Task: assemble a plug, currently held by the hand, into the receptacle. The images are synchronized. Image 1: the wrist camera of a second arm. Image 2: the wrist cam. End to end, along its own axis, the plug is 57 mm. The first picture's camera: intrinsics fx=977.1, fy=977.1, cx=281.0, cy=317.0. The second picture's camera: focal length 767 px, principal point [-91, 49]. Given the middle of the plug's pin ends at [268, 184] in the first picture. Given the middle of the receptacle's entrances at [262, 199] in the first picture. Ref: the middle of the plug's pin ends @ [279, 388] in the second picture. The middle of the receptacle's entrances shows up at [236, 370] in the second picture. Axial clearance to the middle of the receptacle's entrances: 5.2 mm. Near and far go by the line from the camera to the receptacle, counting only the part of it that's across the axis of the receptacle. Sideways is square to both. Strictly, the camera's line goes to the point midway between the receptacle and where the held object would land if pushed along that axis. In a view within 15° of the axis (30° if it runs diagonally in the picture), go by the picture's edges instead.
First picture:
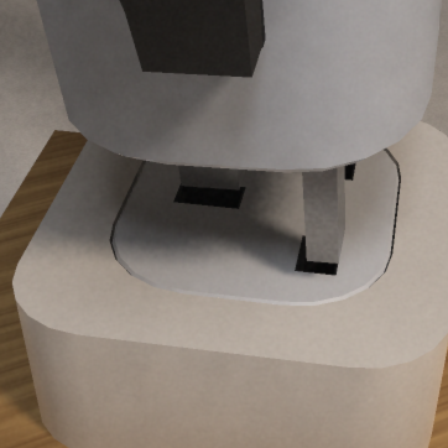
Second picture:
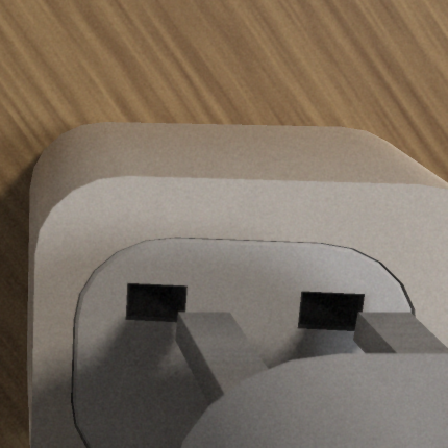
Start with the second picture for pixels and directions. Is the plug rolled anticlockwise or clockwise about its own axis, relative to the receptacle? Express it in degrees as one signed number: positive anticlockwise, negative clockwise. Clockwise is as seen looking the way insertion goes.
-1
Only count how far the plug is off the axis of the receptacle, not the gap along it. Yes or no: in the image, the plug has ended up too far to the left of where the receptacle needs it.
No
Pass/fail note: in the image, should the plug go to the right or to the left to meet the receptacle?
To the left
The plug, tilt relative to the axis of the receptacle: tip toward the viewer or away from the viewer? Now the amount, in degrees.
6° toward
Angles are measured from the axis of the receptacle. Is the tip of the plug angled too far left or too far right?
Too far left
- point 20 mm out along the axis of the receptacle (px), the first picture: [262, 71]
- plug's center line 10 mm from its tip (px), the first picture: [262, 124]
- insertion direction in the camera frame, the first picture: [-0.02, 0.74, 0.67]
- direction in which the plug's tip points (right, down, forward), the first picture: [0.06, 0.66, 0.75]
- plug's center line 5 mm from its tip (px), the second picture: [299, 417]
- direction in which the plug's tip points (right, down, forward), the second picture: [0.00, -0.27, 0.96]
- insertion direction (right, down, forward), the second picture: [0.12, -0.22, 0.97]
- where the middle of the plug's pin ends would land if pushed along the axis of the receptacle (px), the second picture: [266, 363]
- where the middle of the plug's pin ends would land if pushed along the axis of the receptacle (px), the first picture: [267, 216]
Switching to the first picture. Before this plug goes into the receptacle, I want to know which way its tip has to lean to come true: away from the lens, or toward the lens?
Toward the lens
